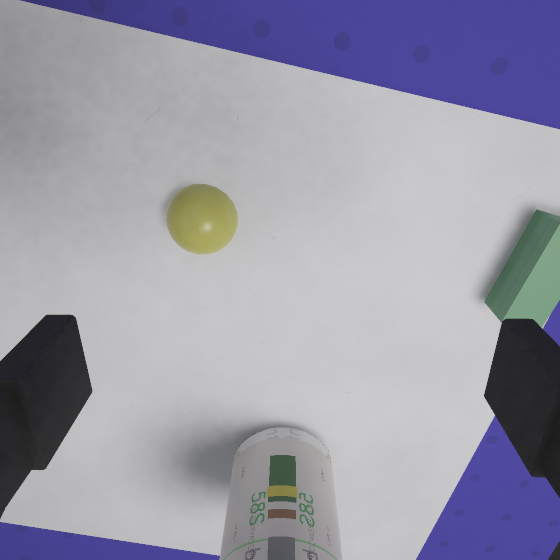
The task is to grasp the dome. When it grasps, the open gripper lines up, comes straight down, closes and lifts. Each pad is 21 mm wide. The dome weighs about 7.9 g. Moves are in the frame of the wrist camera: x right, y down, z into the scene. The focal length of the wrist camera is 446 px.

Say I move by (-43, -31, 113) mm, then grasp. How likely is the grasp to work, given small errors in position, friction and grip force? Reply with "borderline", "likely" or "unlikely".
unlikely

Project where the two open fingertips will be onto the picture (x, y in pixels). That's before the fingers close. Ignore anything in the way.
(96, 256) and (299, 257)

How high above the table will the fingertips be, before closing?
13 mm
